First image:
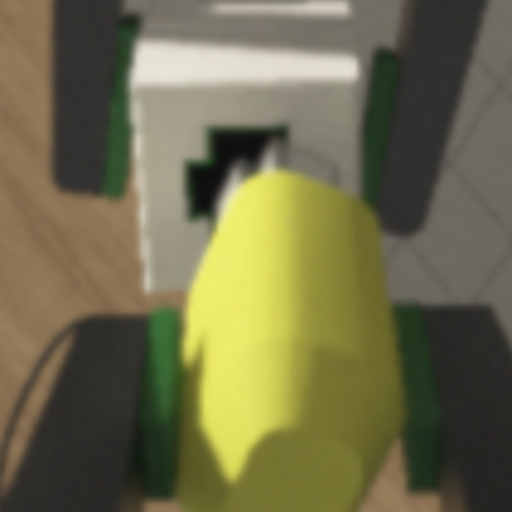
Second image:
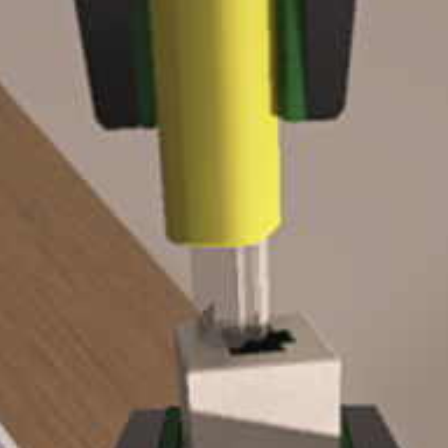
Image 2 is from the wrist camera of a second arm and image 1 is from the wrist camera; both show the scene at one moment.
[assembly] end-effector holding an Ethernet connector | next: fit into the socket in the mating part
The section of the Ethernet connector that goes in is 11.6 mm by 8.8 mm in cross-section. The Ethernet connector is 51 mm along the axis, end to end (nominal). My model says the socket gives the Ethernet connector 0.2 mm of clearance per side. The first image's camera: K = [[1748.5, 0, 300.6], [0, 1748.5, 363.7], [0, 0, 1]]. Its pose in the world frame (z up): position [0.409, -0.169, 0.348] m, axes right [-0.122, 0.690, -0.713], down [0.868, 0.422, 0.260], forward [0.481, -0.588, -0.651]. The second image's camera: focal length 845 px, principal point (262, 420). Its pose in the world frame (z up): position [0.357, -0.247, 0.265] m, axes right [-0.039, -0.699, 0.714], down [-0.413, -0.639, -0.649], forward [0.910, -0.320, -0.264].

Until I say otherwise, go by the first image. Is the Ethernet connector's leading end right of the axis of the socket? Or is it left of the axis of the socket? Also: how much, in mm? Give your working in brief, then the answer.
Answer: Tip at (282, 200), socket at (249, 188)
Gap along the axis ≈ 0.6 mm
Pushed straight in, it lands at (282, 197)
Its miss has a component of 33.4 px right
Scale that way ≈ 10.42 px/mm
Offset = 33.4 / 10.42 = 3.2 mm
Answer: Right, 3.2 mm
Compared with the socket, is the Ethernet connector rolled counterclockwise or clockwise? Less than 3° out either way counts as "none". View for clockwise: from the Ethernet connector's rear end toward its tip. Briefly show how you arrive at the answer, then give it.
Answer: Across its tip, its midline runs from (239, 184) to (324, 216)
Matched to the socket, that would run from (236, 201) to (328, 199)
So it's rolled about 24° clockwise
Answer: Clockwise
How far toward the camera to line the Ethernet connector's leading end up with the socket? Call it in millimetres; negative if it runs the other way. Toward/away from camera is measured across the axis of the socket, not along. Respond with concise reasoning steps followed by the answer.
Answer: The first image: tip at (282, 200), socket at (249, 188)
The second image: tip at (228, 335), socket at (251, 339)
Let g be the gap along the axis, d the offset away from the first image's camera, and s the offset to the right in the first image
s ≈ 3.2 mm
In the first image it looks 1.1 mm out along the axis: 0.4 g + 0.92 d - 0.02 s = 1.1
In the second image it looks 0.8 mm out along the axis: 0.95 g + 0.32 d - 0.04 s = 0.8
Solving: g = 0.6 mm, d = 1.0 mm
Answer: 1.0
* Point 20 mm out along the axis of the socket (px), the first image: (247, 281)
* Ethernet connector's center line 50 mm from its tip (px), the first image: (290, 486)
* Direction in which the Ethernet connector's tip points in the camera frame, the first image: [-0.02, -0.49, 0.87]
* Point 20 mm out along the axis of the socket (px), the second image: (246, 201)
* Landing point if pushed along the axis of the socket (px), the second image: (229, 339)
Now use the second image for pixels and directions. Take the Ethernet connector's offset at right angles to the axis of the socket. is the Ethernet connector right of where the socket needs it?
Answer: no
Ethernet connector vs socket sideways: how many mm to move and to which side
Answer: 3.3 mm, right
